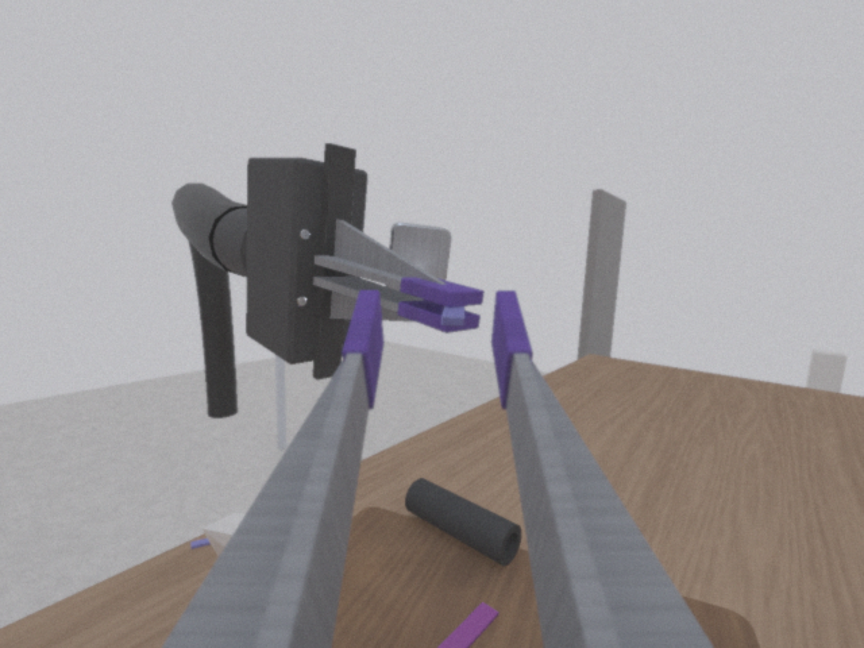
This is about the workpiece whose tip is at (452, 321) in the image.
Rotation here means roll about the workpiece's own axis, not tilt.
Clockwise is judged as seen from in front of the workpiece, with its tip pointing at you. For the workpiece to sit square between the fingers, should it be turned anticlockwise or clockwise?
clockwise
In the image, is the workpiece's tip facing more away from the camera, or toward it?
toward
